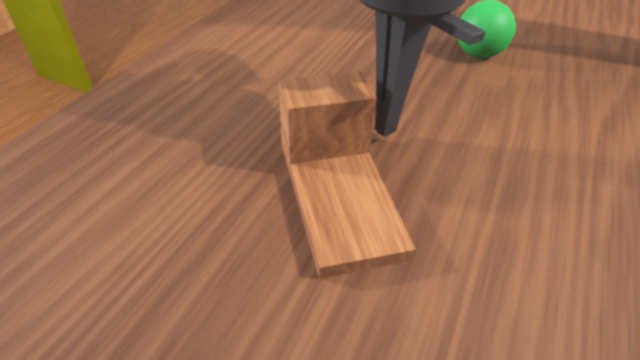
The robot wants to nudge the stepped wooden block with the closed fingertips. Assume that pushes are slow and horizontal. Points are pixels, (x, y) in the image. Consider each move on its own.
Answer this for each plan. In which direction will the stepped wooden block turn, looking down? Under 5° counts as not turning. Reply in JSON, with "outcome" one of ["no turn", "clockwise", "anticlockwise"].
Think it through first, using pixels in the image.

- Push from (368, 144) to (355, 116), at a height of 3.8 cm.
Center of mass: (332, 151)
Looking along the push, its line passes 1.9 cm right of the center of mass.
Pushing on the right turns it counterclockwise.
Answer: {"outcome": "anticlockwise"}

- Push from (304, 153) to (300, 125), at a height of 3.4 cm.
Center of mass: (332, 151)
Looking along the push, its line passes 2.0 cm left of the center of mass.
Pushing on the left turns it clockwise.
Answer: {"outcome": "clockwise"}

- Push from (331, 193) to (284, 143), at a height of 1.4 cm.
Center of mass: (332, 151)
Looking along the push, its line passes 1.9 cm left of the center of mass.
Pushing on the left turns it clockwise.
Answer: {"outcome": "clockwise"}

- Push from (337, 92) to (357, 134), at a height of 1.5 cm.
Center of mass: (332, 151)
Looking along the push, its line passes 2.5 cm left of the center of mass.
Pushing on the left turns it clockwise.
Answer: {"outcome": "clockwise"}

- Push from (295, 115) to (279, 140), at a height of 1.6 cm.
Center of mass: (332, 151)
Looking along the push, its line passes 4.1 cm right of the center of mass.
Pushing on the right turns it counterclockwise.
Answer: {"outcome": "anticlockwise"}

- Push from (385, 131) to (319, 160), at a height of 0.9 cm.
Center of mass: (332, 151)
Looking along the push, its line passes 0.8 cm right of the center of mass.
Pushing on the right turns it counterclockwise.
Answer: {"outcome": "anticlockwise"}
